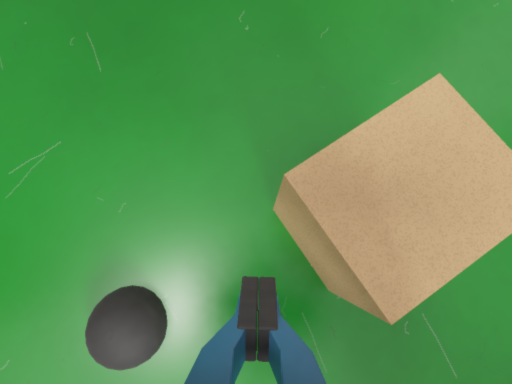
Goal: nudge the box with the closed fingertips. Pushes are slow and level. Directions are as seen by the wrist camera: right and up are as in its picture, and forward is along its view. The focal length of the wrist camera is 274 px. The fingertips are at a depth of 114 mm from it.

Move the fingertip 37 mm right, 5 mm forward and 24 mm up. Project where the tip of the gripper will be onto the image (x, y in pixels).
(343, 233)

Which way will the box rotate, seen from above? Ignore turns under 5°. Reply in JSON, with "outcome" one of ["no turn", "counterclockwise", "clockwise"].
{"outcome": "no turn"}

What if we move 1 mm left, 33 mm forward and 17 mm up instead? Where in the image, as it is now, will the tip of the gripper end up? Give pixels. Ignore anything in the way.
(255, 237)

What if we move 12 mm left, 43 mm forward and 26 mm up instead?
(236, 219)
